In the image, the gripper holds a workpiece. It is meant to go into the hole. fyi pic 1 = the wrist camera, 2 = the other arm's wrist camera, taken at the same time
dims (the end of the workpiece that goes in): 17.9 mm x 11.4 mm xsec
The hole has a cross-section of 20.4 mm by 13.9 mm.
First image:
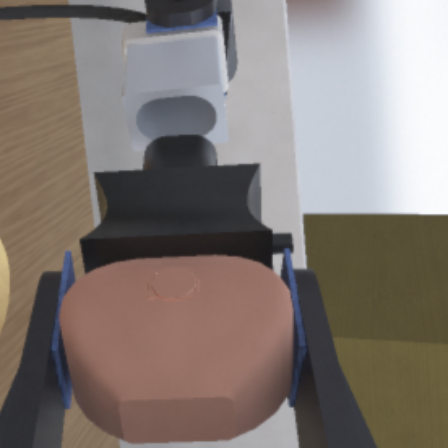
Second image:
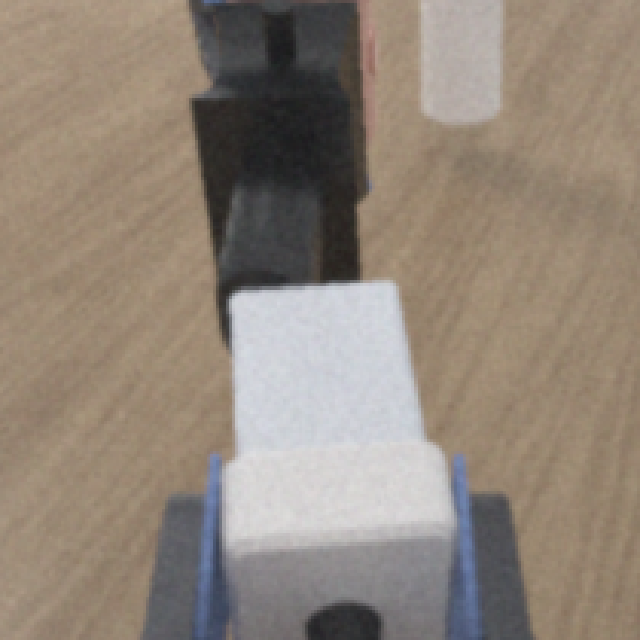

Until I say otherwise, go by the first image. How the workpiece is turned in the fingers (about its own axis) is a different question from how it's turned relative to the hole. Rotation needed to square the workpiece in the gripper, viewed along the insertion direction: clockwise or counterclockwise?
Clockwise
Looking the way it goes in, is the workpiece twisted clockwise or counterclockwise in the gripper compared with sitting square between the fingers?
It's twisted counterclockwise in the gripper.
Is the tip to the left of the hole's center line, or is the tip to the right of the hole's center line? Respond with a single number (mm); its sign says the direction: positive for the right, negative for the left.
0.9
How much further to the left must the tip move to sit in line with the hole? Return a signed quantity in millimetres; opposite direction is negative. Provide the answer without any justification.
0.9
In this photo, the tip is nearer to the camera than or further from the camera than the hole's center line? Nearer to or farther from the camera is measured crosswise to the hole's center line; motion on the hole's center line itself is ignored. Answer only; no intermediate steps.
Further
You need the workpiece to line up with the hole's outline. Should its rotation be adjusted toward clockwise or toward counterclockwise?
It should be adjusted toward counterclockwise.
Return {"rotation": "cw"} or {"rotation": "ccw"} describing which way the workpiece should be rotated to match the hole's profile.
{"rotation": "ccw"}
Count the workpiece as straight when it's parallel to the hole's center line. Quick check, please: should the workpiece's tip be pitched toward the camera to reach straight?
Yes
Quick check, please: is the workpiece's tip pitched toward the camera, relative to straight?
No
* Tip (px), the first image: x=180, y=154
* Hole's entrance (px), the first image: x=176, y=119
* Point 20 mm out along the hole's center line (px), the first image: x=176, y=174
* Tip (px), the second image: x=264, y=322
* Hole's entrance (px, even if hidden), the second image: x=315, y=363
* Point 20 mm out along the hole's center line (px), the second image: x=302, y=245
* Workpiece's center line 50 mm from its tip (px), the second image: x=298, y=76
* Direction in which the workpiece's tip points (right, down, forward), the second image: [-0.06, 0.61, -0.79]
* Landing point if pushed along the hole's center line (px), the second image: x=267, y=365
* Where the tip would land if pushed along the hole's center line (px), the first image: x=180, y=136
